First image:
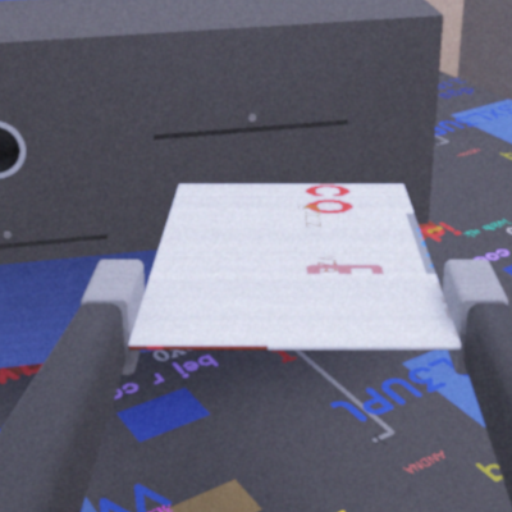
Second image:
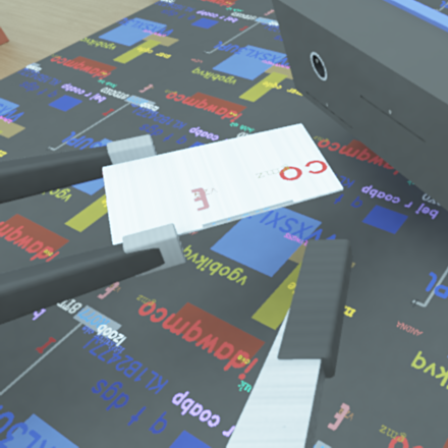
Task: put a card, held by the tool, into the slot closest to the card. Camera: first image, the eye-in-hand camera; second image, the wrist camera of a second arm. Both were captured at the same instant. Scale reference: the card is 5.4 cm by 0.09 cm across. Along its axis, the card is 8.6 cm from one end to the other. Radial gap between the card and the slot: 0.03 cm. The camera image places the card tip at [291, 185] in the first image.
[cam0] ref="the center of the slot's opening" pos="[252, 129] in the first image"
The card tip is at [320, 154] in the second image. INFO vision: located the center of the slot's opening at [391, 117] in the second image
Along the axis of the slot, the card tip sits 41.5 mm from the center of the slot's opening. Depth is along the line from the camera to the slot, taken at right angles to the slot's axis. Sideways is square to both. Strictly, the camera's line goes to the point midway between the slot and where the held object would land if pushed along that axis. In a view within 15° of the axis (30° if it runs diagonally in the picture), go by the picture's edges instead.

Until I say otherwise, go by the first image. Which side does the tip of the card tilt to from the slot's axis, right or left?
Right
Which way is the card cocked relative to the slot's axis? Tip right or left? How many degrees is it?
Right, 7.1°
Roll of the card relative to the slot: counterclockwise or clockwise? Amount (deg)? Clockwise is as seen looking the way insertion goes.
Clockwise, 1.1°
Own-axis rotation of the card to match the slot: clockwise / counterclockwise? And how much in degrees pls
Counterclockwise, 1.1°
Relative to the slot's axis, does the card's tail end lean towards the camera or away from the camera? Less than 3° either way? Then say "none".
Towards
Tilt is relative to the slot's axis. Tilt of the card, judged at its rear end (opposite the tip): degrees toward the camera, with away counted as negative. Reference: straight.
10.9°
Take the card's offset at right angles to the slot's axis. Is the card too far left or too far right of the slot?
right
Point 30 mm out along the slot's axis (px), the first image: [271, 173]
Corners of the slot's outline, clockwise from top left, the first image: [156, 134], [345, 119], [345, 125], [156, 139]
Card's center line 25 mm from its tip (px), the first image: [292, 220]
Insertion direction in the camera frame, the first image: [-0.19, -0.49, 0.85]
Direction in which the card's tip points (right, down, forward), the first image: [0.00, -0.39, 0.92]
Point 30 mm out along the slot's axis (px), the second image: [339, 143]
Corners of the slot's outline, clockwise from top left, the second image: [361, 95], [425, 140], [425, 143], [361, 97]
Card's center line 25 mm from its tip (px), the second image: [265, 168]
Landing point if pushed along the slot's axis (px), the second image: [394, 117]
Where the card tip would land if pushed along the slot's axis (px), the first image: [262, 123]
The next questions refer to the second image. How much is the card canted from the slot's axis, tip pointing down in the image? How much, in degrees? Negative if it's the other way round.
12.5
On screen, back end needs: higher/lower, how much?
Lower, 12.5°
